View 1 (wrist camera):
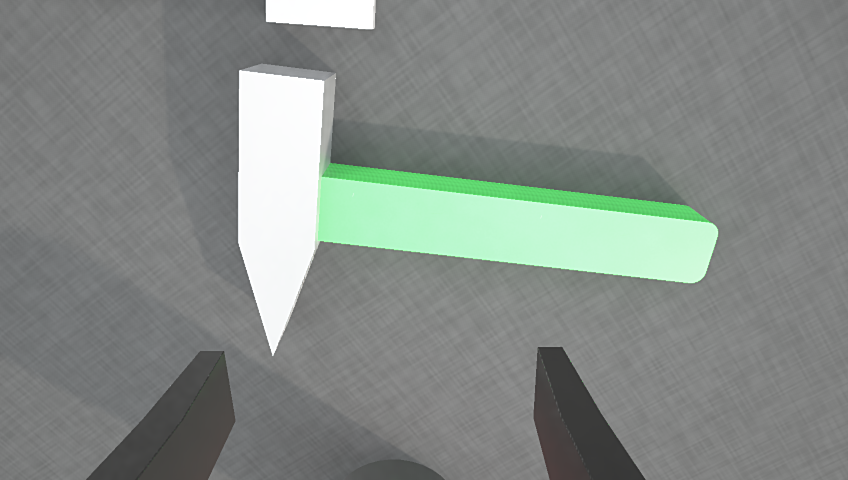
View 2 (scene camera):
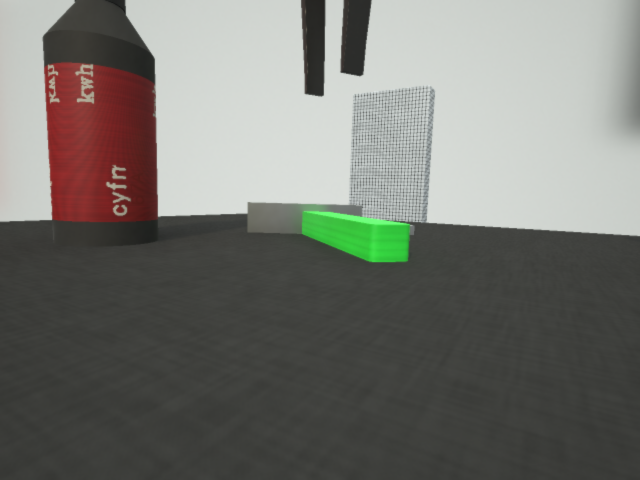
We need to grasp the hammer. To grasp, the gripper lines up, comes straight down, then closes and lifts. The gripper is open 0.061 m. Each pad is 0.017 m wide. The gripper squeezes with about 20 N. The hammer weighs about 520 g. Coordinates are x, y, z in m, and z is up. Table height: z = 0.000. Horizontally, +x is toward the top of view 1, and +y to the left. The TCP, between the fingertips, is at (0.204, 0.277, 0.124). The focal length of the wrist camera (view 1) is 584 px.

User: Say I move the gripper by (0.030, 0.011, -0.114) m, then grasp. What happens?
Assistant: A finger hits the hammer on the way in.

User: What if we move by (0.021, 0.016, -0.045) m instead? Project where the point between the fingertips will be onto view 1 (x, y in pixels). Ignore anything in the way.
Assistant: (330, 211)

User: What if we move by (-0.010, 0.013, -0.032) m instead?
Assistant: (341, 344)

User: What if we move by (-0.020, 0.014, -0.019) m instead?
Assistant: (333, 406)

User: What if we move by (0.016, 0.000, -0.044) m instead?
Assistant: (392, 232)
